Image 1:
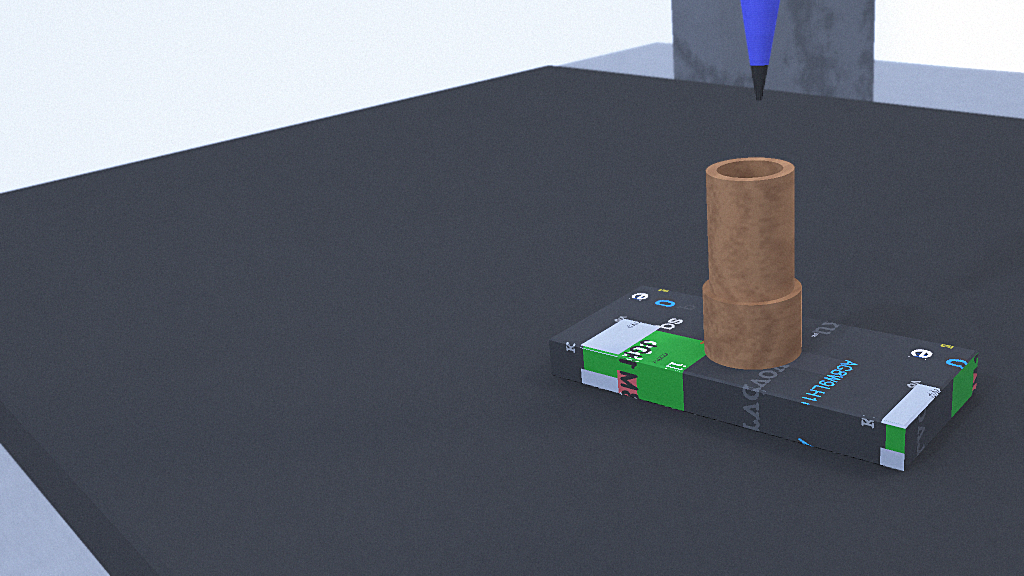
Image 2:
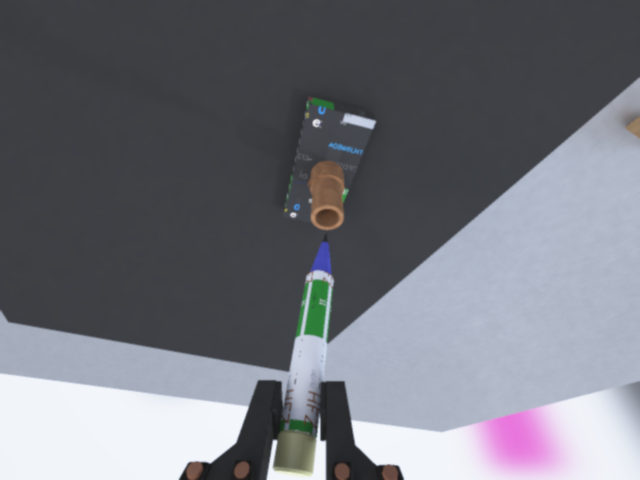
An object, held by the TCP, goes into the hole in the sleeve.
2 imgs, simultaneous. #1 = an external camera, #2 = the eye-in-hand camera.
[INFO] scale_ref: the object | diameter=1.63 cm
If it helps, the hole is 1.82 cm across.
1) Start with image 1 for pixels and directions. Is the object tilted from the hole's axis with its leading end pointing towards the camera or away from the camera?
Towards
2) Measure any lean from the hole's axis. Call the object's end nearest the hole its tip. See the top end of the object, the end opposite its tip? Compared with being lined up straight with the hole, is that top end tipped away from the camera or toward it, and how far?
Away from the camera, 6 degrees.
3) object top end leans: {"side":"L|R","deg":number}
{"side":"R","deg":2}
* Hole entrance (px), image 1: [749, 168]
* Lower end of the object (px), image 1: [758, 100]
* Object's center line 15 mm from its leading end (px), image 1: [759, 43]
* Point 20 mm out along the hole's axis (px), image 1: [748, 97]
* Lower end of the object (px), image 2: [326, 234]
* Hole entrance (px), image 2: [327, 218]
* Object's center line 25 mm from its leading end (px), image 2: [322, 262]
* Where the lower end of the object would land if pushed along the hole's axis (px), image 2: [326, 215]
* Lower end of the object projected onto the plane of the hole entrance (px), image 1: [759, 168]
